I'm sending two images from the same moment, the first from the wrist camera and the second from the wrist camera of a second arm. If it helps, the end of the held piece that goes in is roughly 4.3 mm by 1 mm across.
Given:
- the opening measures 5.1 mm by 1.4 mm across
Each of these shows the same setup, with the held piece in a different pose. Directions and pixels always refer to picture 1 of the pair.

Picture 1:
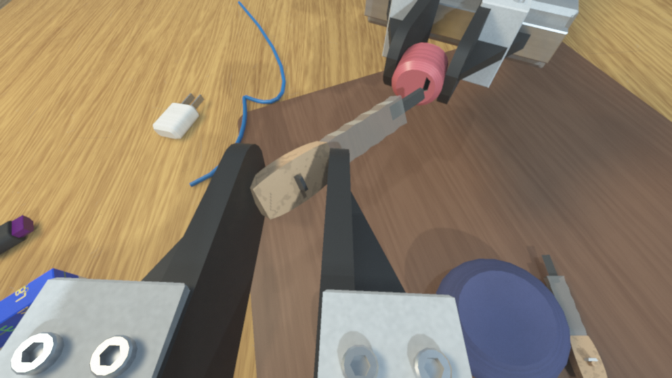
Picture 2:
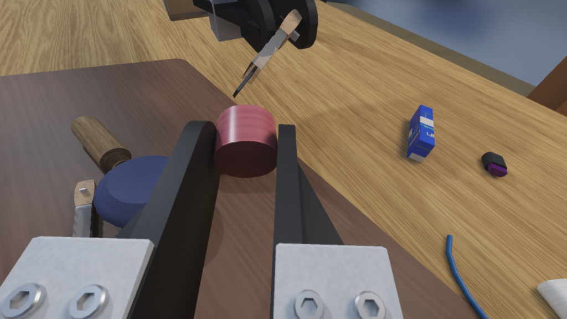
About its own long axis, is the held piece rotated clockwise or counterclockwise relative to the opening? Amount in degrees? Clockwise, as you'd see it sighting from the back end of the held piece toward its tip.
counterclockwise, 31 degrees
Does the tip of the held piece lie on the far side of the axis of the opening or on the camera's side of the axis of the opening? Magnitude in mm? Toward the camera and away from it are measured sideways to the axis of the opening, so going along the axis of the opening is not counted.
camera's side, 2.1 mm
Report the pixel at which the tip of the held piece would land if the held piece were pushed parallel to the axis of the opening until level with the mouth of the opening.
[428, 79]

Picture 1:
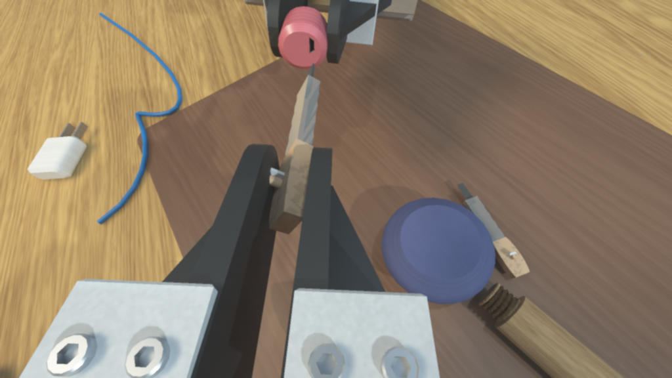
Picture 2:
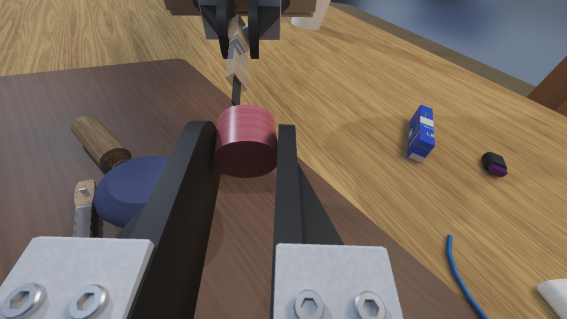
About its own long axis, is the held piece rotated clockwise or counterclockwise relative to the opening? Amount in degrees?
clockwise, 28 degrees
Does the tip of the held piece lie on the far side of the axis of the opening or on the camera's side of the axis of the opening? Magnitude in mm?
far side, 2.9 mm
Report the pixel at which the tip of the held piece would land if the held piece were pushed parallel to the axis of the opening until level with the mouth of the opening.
[313, 54]

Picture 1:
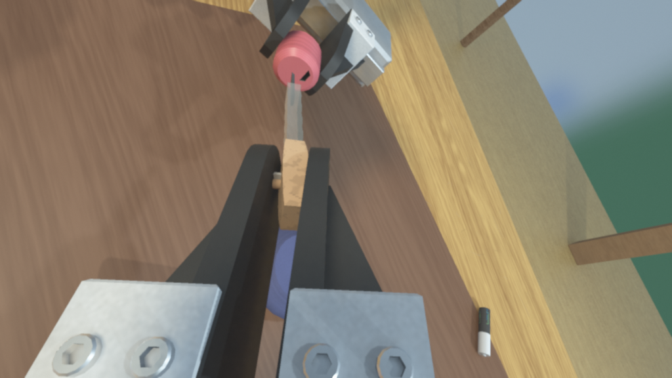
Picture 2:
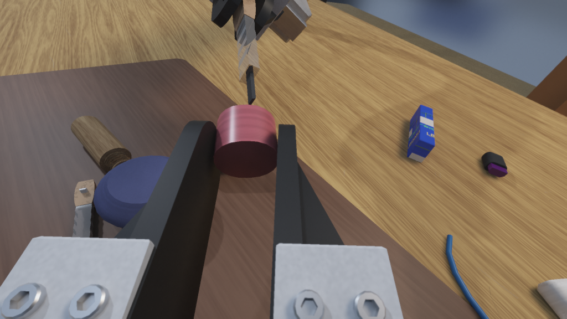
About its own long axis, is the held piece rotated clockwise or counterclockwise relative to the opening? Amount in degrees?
counterclockwise, 29 degrees
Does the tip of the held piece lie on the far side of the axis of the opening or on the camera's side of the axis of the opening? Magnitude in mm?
camera's side, 2.4 mm
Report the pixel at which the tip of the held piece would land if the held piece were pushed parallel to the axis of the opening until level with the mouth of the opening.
[294, 67]
